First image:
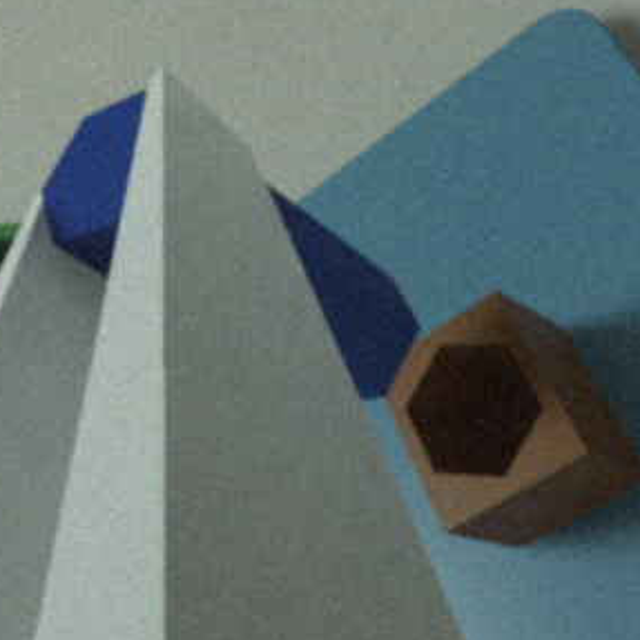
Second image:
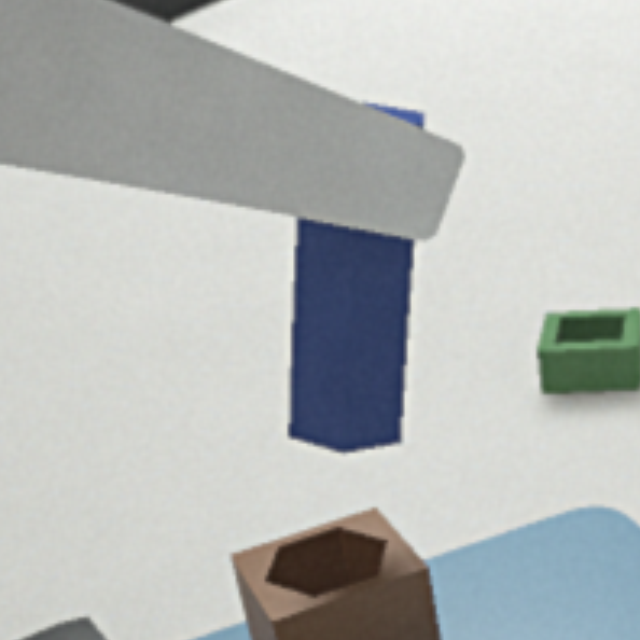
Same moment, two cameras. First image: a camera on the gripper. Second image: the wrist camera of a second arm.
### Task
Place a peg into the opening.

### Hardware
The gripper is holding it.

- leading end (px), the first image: (357, 341)
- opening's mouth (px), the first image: (470, 408)
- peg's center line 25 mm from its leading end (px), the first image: (248, 267)
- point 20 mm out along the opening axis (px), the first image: (404, 382)
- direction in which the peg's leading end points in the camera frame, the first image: [0.68, 0.49, 0.54]
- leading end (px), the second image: (346, 428)
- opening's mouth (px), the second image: (326, 560)
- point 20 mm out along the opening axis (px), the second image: (305, 457)
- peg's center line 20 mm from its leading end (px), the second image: (351, 314)
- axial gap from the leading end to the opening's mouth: 21 mm
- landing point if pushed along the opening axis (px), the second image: (366, 536)
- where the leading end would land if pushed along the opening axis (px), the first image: (429, 371)

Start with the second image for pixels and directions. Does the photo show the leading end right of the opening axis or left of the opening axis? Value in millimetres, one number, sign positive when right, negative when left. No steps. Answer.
8

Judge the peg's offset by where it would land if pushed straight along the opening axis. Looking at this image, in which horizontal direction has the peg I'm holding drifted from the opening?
To the right.

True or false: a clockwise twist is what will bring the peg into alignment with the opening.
True

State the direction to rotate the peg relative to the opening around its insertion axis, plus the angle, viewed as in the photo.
clockwise, 8°

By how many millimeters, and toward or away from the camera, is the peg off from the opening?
6 mm away from the camera.

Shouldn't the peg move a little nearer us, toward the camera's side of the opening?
Yes

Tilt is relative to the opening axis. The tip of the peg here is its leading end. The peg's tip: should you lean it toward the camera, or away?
away

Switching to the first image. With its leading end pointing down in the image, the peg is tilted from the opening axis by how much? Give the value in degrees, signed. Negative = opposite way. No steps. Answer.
8

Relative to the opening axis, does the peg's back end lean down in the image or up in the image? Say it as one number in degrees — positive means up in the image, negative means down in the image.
8
